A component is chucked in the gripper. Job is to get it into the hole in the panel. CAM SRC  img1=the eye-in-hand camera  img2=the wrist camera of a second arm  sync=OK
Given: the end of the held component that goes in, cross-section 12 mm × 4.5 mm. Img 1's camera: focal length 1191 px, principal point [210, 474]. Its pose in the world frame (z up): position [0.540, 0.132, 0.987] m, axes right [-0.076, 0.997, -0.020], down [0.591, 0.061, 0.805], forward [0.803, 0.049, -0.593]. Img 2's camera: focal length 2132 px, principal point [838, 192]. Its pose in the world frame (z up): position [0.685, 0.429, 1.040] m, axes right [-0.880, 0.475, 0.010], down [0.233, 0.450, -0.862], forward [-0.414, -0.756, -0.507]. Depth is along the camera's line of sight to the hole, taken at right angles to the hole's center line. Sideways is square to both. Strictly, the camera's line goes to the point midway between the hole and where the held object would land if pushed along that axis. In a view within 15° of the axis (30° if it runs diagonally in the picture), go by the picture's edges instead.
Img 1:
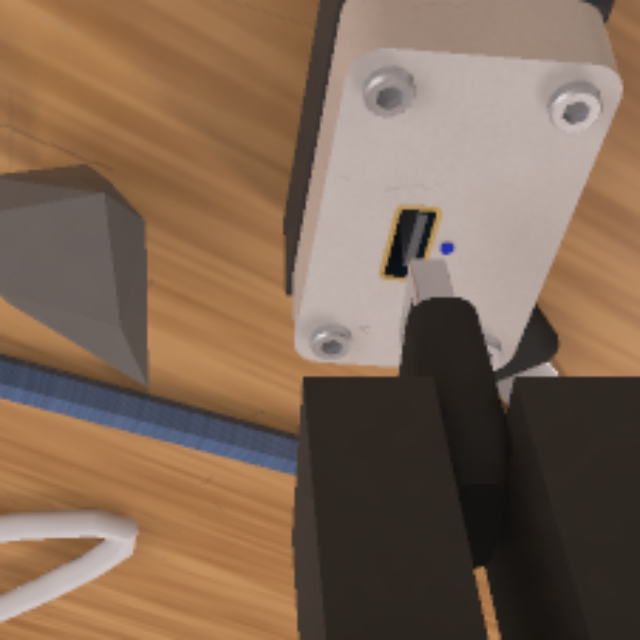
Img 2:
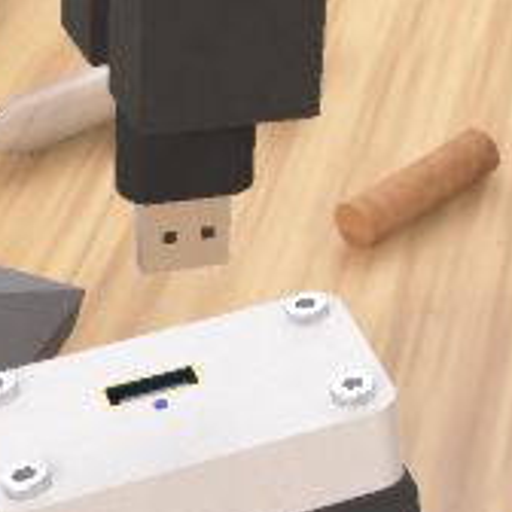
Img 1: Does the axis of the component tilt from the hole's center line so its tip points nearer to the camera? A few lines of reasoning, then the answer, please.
If it were straight, the component would be seen about 46° from end-on
It's seen about 37° from end-on
Its tail end leans 46 - 37 = 9° nearer to the camera, so its tip points further from the camera
So: No
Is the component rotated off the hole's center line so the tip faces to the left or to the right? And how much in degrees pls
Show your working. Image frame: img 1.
Tip at [421, 298]
30 mm back along its center line: [457, 462]
If it were straight, that would be at [444, 493]
The difference has a component of 15.8 px to the right
At about 9.37 px/mm, that's 15.8 / 9.37 = 1.7 mm
Its tail end leans asin(1.7 / 30) = 3° that way, so its tip points to the left
So: Left, 3°
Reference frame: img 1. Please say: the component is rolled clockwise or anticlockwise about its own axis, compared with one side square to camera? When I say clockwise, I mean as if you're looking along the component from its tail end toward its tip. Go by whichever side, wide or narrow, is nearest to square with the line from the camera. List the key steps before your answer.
Across its tip, its midline runs from [403, 298] to [439, 298]
Square to the camera, that would run from [403, 302] to [439, 294]
So it's rolled about 17° clockwise
So: Clockwise
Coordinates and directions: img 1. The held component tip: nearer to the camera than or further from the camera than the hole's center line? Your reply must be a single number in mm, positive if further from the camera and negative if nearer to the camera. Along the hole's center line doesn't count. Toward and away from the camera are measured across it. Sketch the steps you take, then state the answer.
Img 1: tip at [421, 298], hole at [409, 244]
Img 2: tip at [182, 263], hole at [151, 386]
Let g be the gap along the axis, d the offset away from img 1's camera, and s the offset to the right in img 1
s ≈ 0.7 mm
In img 1 it looks 6.8 mm out along the axis: 0.68 g + 0.73 d = 6.8
In img 2 it looks 16.0 mm out along the axis: 0.83 g - 0.23 d - 0.51 s = 16.0
Solving: g = 17.7 mm, d = -7.2 mm
So: -7.2
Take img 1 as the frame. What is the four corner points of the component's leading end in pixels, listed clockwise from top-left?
[409, 257], [445, 257], [433, 336], [398, 336]
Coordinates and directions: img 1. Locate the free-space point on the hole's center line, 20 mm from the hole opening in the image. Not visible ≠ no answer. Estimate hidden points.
[421, 351]
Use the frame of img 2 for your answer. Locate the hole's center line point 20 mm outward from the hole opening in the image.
[129, 267]
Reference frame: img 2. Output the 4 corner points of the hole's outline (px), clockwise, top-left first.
[103, 388], [191, 365], [200, 383], [110, 407]
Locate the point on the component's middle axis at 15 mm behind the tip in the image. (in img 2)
[185, 167]
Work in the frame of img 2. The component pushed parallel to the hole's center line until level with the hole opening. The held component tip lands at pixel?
[200, 367]
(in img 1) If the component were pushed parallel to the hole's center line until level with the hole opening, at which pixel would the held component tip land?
[410, 203]
